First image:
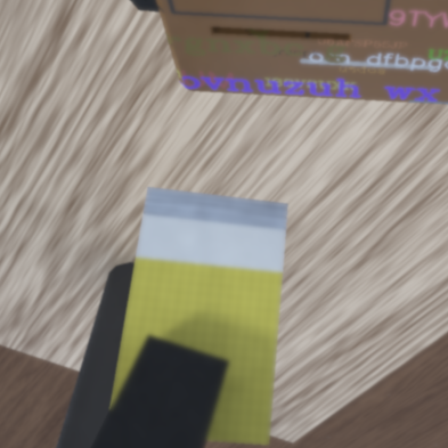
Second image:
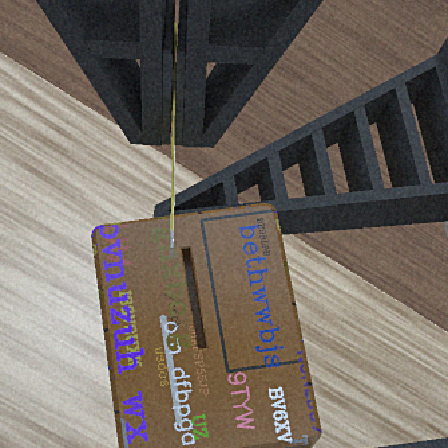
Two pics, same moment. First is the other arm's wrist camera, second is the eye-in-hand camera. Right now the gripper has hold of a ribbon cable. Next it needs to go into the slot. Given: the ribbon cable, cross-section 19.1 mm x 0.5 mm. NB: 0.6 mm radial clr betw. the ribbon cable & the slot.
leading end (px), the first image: (218, 196)
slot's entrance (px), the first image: (281, 35)
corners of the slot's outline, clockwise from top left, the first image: (212, 27), (349, 35), (349, 42), (213, 34)
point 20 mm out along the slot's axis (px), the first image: (270, 152)
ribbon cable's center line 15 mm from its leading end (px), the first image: (205, 301)
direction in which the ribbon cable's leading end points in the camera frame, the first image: [0.04, -0.90, 0.44]
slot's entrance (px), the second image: (193, 297)
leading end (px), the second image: (172, 203)
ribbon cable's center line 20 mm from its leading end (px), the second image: (173, 137)
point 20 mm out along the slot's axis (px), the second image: (197, 253)
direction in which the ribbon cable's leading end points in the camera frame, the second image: [-0.01, 0.31, 0.95]
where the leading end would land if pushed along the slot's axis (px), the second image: (172, 265)
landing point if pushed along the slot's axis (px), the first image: (237, 45)

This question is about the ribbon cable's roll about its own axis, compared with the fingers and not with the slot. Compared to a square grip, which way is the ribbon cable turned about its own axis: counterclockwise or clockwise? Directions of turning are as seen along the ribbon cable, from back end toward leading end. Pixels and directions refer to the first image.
counterclockwise

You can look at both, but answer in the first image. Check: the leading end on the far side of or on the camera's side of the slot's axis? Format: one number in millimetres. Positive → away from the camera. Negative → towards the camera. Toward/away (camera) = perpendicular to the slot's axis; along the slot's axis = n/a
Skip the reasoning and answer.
4.0

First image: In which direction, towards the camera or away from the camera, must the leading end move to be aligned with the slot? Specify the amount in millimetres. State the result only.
4.0 mm towards

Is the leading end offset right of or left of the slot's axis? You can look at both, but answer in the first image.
left

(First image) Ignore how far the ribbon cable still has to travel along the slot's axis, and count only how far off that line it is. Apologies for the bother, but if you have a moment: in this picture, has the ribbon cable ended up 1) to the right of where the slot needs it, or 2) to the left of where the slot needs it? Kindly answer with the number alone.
2

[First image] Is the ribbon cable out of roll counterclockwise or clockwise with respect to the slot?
clockwise

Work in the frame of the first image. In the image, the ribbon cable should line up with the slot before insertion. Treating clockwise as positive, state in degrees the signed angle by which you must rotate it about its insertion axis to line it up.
-9.5°

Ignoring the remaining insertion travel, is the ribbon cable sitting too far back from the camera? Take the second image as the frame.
Yes.

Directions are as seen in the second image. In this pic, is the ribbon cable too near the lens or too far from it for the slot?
Too far
